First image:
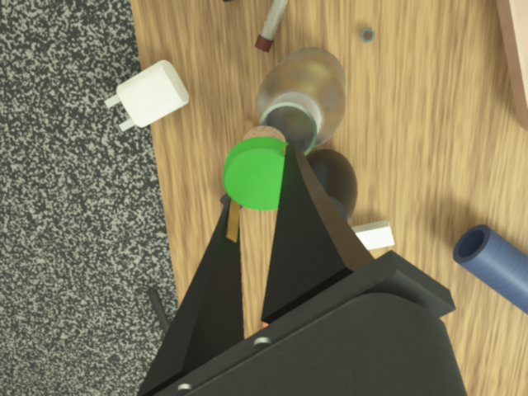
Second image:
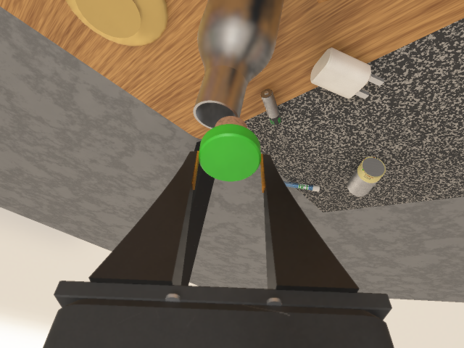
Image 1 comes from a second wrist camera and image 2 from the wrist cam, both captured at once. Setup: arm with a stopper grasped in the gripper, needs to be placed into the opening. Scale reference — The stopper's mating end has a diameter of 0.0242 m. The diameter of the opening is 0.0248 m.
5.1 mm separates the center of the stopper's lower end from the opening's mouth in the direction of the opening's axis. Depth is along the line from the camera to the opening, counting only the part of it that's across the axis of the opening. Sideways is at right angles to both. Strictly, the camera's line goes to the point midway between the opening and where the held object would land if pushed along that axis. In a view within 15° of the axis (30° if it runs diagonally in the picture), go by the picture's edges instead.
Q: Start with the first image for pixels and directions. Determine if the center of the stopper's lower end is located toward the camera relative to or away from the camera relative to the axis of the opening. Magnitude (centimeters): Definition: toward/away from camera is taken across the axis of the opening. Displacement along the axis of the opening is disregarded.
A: away, 0.87 cm

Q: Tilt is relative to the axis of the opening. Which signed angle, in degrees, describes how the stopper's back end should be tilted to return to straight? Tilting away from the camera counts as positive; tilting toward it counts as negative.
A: -14.1°

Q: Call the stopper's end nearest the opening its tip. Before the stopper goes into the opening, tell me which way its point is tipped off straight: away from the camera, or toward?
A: Toward

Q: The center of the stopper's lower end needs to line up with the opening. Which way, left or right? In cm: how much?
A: right, 0.68 cm

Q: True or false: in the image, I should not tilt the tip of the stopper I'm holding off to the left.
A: True
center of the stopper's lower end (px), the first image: (264, 144)
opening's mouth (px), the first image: (287, 132)
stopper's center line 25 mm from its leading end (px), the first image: (262, 178)
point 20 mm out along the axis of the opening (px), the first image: (281, 144)
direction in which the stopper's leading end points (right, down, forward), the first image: [0.02, -0.67, 0.74]
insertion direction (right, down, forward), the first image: [0.17, -0.38, 0.91]
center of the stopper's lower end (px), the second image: (231, 130)
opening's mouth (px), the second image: (215, 116)
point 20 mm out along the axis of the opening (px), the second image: (208, 143)
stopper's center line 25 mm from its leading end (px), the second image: (229, 156)
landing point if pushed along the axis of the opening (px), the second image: (232, 123)
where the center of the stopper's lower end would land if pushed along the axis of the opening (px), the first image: (266, 141)
